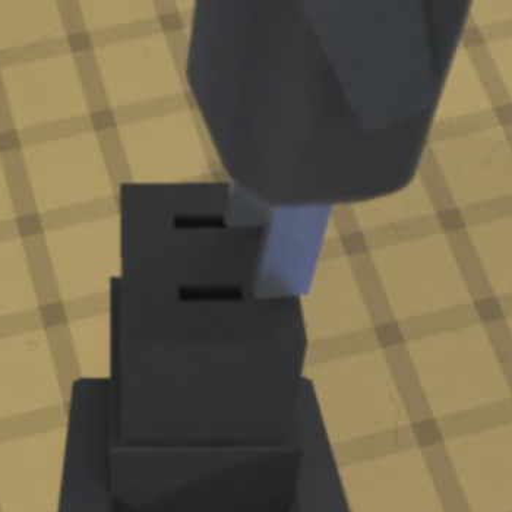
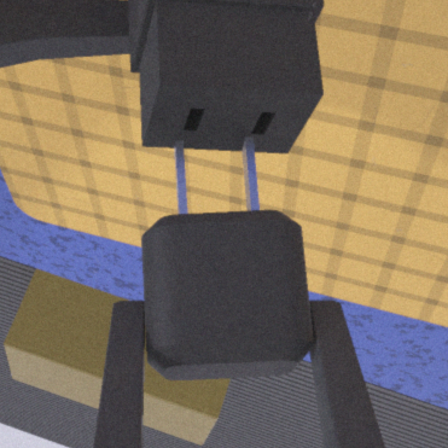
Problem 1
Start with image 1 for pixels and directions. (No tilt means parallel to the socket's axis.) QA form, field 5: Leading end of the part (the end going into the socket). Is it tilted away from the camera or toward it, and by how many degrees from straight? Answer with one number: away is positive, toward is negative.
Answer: -2°

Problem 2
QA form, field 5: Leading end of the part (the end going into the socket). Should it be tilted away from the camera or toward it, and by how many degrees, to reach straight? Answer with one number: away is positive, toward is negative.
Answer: 2°

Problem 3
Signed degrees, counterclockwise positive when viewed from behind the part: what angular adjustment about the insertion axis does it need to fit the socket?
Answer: -10

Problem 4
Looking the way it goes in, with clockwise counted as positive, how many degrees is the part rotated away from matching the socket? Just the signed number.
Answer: -10

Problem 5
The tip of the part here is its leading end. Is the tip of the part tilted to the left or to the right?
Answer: The tip is tilted to the left.

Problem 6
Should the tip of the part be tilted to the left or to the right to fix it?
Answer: The tip should be tilted to the right.

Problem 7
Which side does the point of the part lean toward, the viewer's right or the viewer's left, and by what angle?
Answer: The viewer's left, 4°

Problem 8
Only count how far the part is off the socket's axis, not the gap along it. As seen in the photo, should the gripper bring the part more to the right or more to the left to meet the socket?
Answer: It should bring it more to the left.

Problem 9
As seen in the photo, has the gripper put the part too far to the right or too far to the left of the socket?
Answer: It has put it too far to the right.
